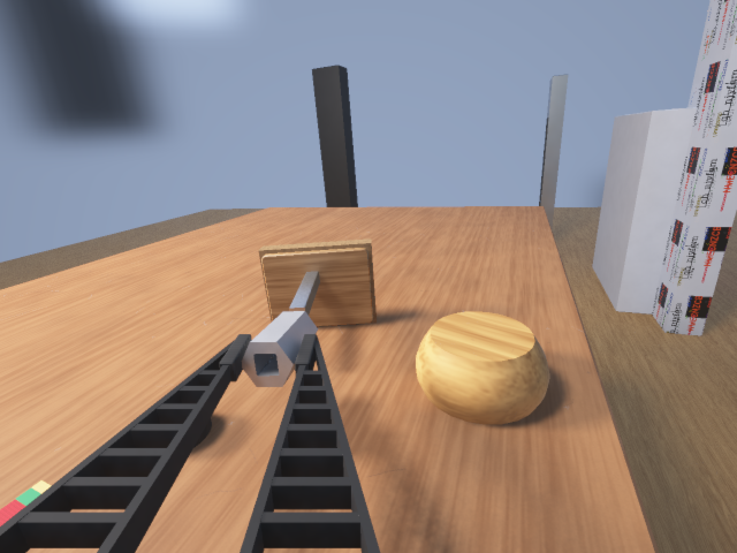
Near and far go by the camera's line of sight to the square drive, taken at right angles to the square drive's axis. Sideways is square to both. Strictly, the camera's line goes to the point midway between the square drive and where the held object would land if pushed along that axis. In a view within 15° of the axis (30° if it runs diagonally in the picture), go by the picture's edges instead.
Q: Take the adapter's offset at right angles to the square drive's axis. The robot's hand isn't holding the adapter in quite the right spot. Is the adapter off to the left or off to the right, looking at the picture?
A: It's off to the right.
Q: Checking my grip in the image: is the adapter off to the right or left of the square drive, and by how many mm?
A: Right, 2.3 mm
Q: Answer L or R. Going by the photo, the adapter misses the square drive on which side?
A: R
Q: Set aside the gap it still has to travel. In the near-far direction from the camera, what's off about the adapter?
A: It's too near the camera.
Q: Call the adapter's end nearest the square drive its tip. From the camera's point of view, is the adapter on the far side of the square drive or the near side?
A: The near side
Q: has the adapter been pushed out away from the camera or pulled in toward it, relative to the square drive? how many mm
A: pulled in toward the camera, 5.8 mm
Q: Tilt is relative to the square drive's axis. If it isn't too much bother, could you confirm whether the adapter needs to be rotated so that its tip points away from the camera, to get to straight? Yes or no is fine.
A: No
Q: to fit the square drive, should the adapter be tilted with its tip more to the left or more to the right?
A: left
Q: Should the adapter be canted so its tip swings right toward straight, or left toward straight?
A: Left
